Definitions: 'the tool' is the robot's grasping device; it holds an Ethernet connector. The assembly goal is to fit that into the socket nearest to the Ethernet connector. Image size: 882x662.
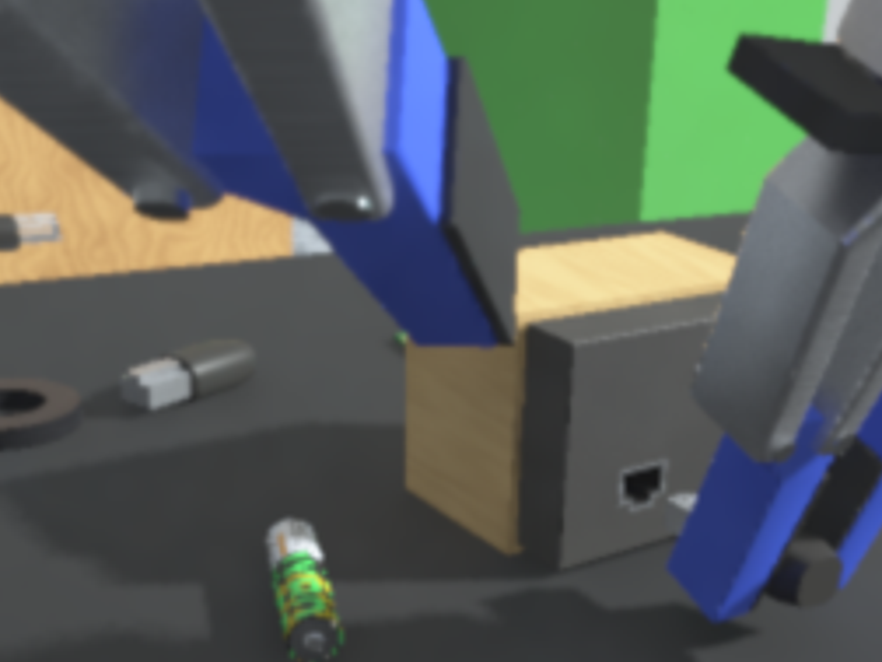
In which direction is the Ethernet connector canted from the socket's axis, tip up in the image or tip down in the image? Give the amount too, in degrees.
0°
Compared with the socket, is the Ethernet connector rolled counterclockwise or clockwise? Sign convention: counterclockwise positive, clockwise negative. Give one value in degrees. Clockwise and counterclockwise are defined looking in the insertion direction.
-4
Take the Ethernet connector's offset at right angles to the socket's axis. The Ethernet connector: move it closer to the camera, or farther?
Farther
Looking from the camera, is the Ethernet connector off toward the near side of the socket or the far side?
Near side
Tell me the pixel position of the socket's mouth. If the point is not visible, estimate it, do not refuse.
(642, 482)
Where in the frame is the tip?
(683, 508)
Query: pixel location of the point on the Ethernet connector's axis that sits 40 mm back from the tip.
(820, 582)
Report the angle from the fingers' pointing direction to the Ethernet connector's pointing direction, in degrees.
71°
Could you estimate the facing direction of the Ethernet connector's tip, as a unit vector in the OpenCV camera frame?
[-0.64, -0.37, 0.68]
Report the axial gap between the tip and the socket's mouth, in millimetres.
18.0 mm
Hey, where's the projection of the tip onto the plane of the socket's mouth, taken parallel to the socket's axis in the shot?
(630, 479)
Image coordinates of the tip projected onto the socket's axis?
(696, 511)
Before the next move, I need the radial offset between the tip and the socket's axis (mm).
4.3 mm
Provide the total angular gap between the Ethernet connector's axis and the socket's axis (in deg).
0°
